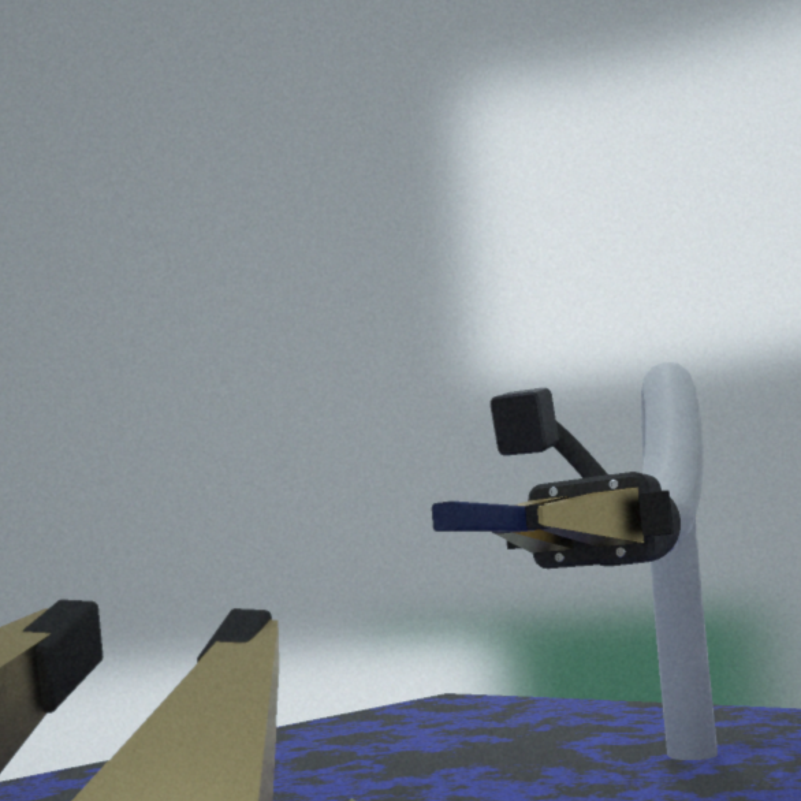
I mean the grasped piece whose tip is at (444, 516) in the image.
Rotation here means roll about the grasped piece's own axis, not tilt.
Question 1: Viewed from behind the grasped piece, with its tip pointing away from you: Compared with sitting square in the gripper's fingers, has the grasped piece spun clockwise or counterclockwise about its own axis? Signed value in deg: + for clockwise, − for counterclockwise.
0
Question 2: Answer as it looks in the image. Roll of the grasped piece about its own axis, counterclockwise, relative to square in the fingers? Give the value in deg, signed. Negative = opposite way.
0
